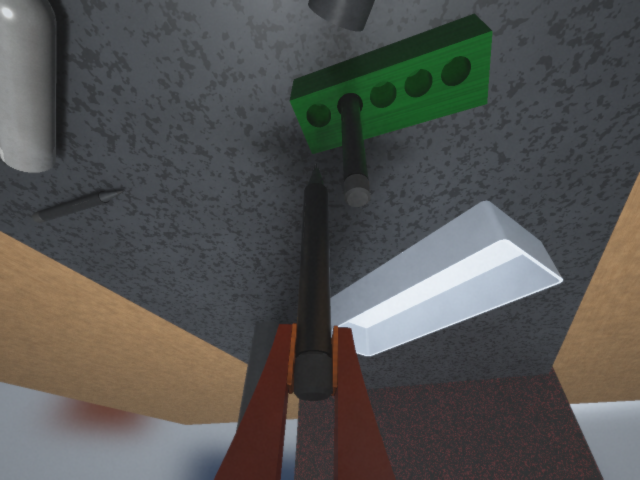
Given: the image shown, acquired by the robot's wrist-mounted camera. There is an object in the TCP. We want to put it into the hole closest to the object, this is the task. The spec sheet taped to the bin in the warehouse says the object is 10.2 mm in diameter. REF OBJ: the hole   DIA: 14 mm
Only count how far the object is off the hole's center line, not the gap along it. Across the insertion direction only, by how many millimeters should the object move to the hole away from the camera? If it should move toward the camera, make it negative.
-1 mm
